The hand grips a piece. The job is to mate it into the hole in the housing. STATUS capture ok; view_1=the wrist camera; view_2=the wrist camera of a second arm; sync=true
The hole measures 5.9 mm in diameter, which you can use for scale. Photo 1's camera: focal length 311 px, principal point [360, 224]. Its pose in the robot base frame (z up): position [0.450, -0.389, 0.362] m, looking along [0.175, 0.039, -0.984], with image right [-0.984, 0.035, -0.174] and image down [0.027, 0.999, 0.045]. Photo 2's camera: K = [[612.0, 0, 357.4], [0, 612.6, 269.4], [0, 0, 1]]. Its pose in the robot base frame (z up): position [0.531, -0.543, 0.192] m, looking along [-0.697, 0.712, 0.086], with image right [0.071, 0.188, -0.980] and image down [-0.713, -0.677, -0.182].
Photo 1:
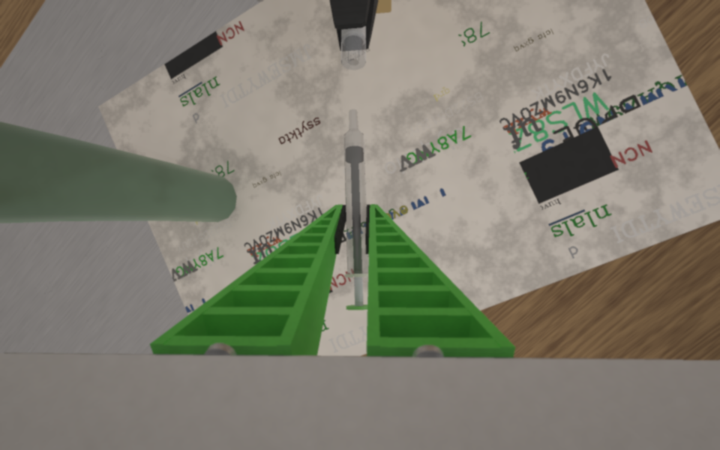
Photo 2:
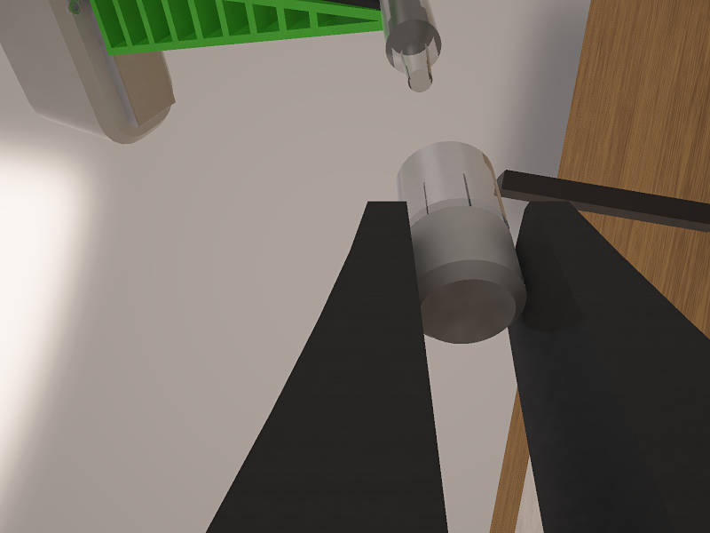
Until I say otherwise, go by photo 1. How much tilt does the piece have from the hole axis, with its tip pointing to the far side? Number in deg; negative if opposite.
+1

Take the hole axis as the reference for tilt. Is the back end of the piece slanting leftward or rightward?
It slants rightward.

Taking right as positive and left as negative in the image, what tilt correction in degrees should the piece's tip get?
2°

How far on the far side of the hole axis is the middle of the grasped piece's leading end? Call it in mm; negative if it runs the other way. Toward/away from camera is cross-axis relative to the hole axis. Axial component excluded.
-1.2

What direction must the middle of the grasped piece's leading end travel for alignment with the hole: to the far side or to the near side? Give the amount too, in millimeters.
1.2 mm to the far side
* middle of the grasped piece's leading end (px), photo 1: [353, 111]
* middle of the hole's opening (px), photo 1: [353, 62]
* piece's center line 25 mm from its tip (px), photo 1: [354, 155]
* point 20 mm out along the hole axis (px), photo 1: [353, 95]
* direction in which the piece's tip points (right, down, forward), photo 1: [-0.03, -0.99, 0.17]
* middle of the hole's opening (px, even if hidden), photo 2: [444, 183]
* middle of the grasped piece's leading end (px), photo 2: [420, 80]
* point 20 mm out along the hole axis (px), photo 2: [432, 109]
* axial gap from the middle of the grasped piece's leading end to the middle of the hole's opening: 29.7 mm
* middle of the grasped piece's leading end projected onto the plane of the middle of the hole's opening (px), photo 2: [435, 183]
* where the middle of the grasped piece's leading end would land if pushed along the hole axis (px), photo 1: [353, 60]

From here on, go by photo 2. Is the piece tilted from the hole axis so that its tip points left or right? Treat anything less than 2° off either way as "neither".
neither
